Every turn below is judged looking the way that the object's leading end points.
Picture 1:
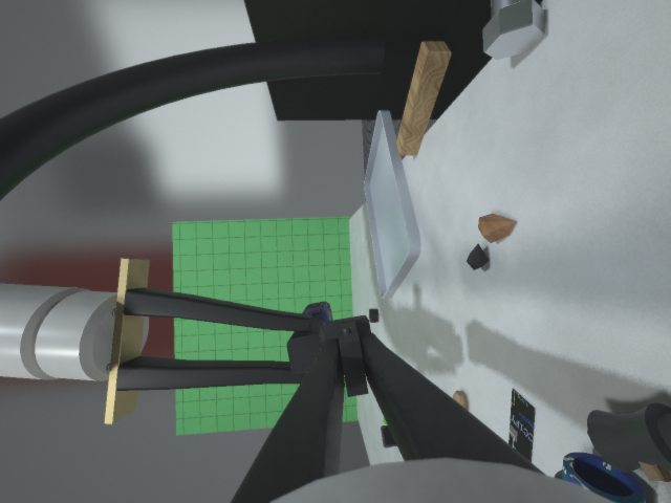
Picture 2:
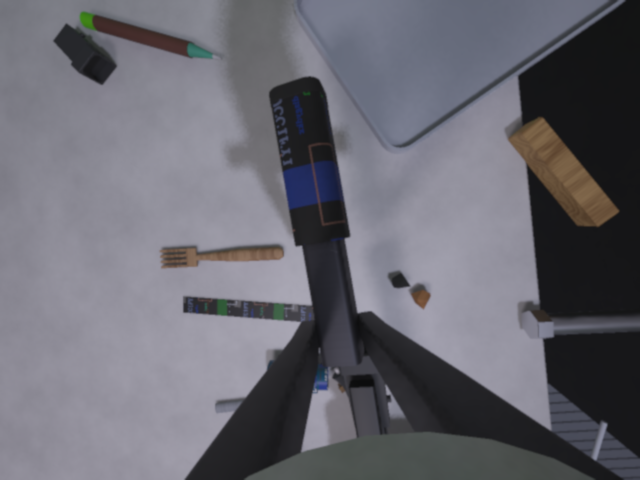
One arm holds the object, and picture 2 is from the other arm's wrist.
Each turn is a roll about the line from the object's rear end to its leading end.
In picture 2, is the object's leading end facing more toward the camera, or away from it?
Toward
